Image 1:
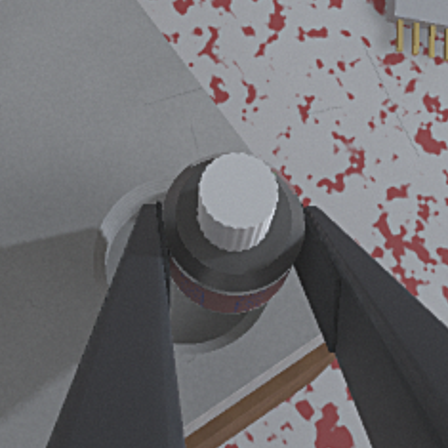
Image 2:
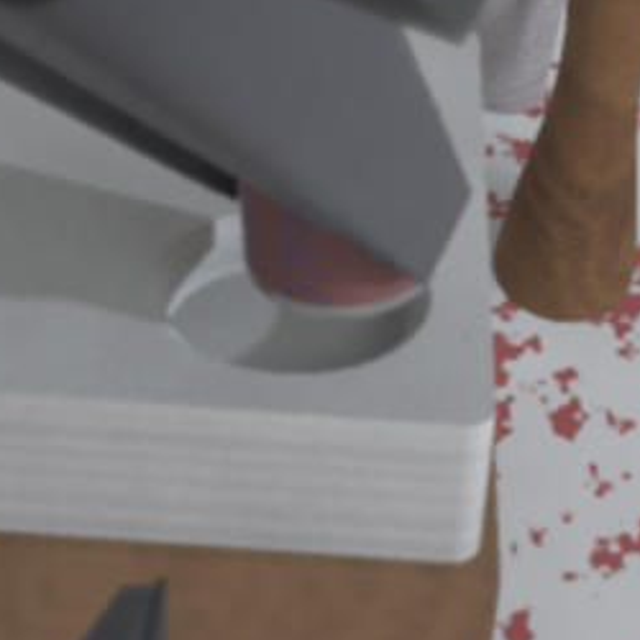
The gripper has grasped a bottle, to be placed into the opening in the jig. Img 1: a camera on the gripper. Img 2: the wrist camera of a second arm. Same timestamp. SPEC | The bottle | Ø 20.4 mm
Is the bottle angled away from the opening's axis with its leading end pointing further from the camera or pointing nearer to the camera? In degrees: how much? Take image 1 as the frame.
Further, 5 degrees

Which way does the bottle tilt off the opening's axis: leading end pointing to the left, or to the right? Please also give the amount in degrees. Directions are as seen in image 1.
Right, 2 degrees

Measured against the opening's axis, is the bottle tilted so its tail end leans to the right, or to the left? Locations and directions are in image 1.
Left
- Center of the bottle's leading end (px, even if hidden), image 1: (226, 251)
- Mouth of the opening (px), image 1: (183, 260)
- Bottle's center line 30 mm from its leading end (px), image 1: (237, 195)
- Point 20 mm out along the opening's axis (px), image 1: (191, 217)
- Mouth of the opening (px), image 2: (289, 287)
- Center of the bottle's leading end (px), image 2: (344, 271)
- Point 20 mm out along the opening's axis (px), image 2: (298, 124)
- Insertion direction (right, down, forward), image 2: [-0.05, 0.85, 0.52]
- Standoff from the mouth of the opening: 0.50 cm
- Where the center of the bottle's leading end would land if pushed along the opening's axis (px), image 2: (341, 310)
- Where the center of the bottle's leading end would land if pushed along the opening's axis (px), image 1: (223, 260)
